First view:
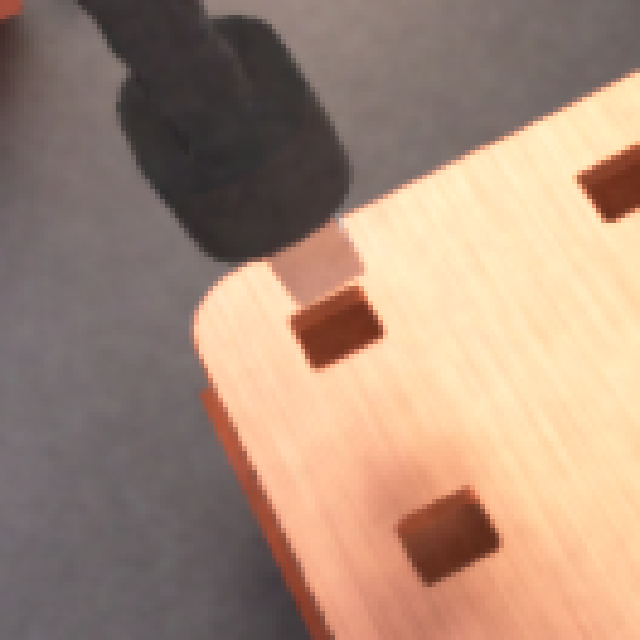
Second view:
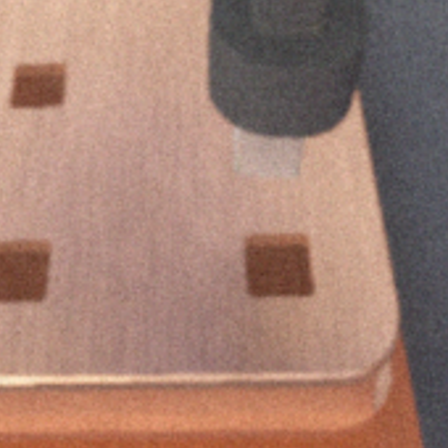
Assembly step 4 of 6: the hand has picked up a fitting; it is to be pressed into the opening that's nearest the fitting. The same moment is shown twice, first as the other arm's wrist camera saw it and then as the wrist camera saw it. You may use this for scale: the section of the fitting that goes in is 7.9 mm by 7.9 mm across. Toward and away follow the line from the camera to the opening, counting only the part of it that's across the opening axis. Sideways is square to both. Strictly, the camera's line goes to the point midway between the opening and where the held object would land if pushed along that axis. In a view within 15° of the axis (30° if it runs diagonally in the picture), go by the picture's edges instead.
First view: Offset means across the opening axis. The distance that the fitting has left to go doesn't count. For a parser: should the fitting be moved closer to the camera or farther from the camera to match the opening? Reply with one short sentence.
It should be moved farther from the camera.
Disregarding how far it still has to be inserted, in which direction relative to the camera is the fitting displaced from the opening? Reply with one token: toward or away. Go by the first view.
toward
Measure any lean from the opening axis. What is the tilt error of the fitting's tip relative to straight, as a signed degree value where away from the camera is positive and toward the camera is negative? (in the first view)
+3°
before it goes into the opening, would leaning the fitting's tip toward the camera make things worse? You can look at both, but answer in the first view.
no
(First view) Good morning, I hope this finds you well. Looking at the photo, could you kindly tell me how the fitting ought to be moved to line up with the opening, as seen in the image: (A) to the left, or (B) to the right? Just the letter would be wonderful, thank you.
A
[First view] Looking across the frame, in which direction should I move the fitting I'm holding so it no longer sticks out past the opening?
To the left.
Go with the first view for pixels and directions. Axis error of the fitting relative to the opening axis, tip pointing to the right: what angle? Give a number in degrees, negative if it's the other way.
6
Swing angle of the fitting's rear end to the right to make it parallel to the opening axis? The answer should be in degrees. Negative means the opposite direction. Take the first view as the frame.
6
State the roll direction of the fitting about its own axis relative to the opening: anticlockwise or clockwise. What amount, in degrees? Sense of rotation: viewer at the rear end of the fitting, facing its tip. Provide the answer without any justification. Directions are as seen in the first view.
2 degrees clockwise
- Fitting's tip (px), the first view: (321, 264)
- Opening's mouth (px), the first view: (336, 326)
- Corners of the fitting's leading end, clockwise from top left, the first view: (274, 256), (342, 219), (369, 273), (300, 310)
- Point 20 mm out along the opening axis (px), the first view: (281, 211)
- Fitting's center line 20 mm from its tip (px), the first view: (243, 150)
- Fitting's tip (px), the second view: (265, 152)
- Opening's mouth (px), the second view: (278, 264)
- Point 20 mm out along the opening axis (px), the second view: (278, 180)
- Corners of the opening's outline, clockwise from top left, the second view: (242, 234), (308, 232), (316, 296), (247, 297)
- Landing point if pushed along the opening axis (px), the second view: (266, 222)
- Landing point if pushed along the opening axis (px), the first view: (366, 360)
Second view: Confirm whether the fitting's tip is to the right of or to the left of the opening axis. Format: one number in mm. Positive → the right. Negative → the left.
-1.6
